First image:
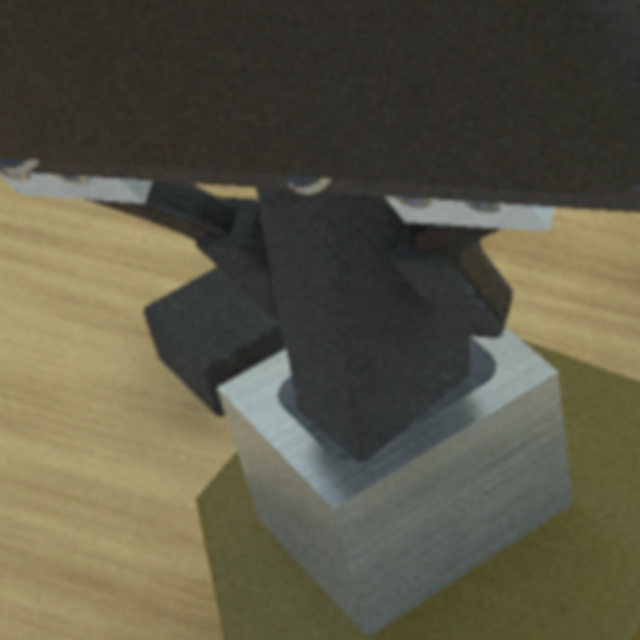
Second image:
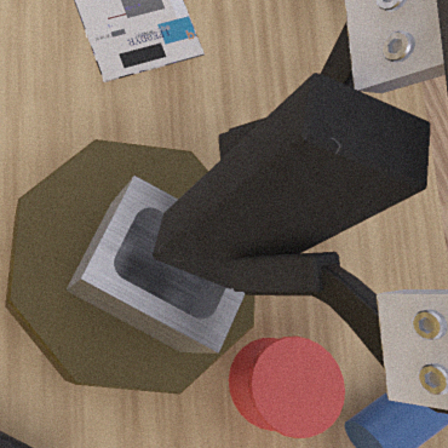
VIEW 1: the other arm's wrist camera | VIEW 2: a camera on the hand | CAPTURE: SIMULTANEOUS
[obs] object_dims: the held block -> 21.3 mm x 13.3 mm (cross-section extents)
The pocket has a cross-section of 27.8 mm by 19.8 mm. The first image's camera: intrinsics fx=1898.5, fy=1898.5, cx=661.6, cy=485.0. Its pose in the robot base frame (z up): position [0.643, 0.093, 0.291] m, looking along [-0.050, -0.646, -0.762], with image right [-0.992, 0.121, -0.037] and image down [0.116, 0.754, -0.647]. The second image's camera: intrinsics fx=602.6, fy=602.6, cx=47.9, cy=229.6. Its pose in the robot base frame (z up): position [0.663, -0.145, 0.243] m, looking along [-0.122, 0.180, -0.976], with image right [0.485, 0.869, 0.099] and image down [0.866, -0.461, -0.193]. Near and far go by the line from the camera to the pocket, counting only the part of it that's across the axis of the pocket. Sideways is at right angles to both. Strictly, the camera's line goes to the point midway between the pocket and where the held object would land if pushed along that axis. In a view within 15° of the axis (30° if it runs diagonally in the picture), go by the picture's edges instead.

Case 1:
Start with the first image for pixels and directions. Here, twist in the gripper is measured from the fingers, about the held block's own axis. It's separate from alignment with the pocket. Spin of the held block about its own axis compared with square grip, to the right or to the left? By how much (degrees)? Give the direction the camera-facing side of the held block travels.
26.9° left
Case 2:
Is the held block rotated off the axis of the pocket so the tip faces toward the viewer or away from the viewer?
Away
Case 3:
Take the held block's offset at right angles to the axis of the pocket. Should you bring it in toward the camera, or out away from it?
Out away from it
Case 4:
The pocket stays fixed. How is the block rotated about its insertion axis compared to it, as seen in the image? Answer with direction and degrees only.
counterclockwise 8.2 degrees
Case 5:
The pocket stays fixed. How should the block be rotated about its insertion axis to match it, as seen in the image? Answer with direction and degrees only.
clockwise 8.2 degrees
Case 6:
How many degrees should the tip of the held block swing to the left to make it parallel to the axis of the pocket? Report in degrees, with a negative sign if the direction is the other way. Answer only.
-3.2
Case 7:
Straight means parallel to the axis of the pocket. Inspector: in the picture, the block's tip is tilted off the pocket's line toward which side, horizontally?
Left
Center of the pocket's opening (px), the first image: (387, 379)
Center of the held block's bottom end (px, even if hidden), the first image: (385, 391)
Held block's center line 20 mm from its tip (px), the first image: (375, 306)
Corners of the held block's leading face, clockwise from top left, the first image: (301, 409), (407, 324), (466, 373), (362, 461)
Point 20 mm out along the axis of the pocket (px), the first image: (365, 275)
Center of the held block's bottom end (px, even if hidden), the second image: (196, 250)
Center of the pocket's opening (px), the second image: (175, 262)
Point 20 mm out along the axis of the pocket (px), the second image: (204, 249)
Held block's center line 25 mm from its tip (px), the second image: (251, 212)
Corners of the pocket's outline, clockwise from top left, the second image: (143, 201), (241, 254), (209, 325), (107, 270)
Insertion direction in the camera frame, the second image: [-0.10, 0.19, 0.98]
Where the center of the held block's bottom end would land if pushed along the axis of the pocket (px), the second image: (192, 252)
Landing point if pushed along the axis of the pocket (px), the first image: (388, 406)
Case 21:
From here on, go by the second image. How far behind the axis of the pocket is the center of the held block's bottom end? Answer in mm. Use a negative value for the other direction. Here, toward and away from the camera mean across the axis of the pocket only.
5.1
